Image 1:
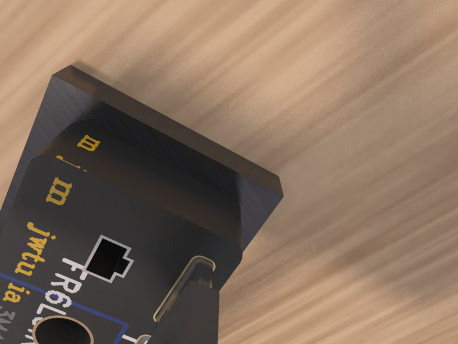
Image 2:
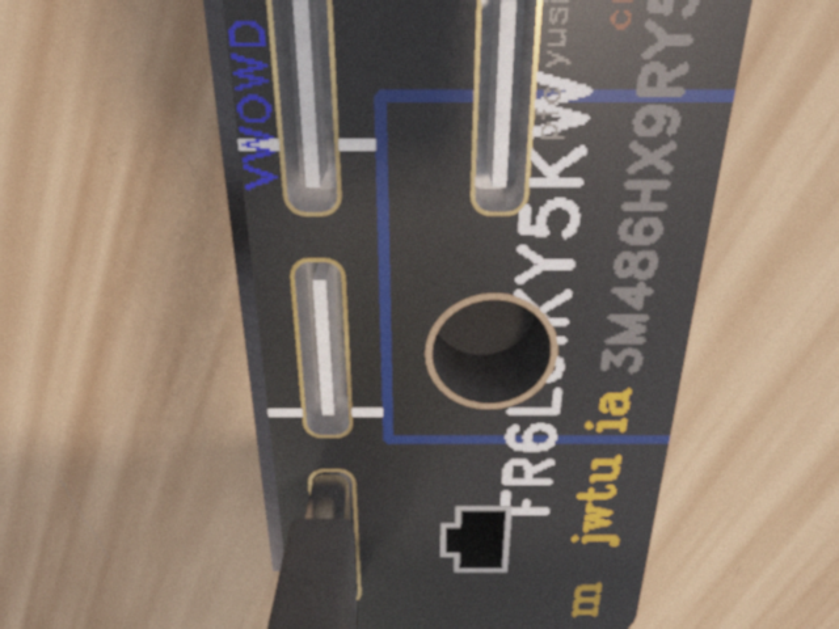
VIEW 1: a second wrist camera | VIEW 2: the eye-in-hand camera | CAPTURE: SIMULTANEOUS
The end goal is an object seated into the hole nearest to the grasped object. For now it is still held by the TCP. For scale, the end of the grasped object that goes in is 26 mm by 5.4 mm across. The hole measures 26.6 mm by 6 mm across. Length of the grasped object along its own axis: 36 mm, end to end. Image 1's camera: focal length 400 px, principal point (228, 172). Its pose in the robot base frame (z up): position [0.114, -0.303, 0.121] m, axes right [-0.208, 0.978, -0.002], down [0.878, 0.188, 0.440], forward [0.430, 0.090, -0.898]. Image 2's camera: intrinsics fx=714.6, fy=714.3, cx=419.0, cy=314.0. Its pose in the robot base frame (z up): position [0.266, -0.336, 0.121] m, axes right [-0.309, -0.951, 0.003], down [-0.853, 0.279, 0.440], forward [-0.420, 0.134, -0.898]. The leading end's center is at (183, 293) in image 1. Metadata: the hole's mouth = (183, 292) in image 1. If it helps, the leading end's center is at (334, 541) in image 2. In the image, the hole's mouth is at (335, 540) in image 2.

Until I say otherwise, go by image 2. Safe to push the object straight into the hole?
Yes. It's lined up and straight, so slide it straight in.
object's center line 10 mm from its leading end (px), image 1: (179, 321)
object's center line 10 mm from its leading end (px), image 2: (327, 591)
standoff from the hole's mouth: 0.2 mm
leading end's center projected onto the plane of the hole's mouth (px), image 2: (334, 540)
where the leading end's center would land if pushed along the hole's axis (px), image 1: (183, 293)
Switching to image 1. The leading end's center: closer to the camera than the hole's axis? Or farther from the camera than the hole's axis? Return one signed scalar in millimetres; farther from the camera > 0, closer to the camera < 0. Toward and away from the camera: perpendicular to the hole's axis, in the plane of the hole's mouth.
0.1
